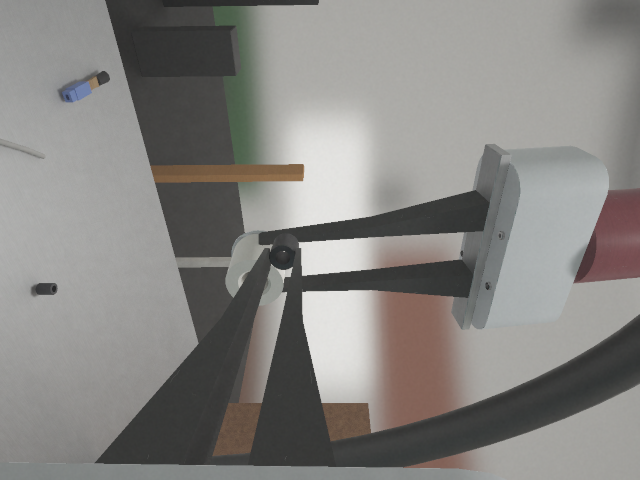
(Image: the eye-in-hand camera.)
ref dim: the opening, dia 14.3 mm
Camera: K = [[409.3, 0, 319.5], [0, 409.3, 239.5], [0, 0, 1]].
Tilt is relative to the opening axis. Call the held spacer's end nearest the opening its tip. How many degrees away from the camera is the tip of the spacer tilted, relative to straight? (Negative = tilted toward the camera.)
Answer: 10°
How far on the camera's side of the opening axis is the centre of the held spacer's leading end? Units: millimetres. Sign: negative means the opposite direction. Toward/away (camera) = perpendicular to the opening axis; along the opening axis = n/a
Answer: 27.9
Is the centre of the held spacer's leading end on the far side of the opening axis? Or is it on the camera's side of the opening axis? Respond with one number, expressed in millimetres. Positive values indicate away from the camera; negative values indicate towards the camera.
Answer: -27.9
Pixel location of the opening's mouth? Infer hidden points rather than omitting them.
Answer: (254, 283)
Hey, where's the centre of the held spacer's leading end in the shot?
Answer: (286, 245)
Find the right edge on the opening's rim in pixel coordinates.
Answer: (268, 285)
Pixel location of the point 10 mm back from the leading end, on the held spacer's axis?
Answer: (284, 253)
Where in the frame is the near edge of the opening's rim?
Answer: (256, 272)
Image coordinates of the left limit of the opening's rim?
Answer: (240, 281)
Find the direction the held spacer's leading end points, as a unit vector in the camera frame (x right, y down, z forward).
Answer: [0.02, -0.35, 0.94]
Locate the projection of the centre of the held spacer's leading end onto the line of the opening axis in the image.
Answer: (253, 286)
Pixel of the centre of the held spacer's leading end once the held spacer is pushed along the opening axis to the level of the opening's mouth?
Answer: (286, 242)
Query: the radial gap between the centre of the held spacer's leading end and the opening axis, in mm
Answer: 30.6 mm
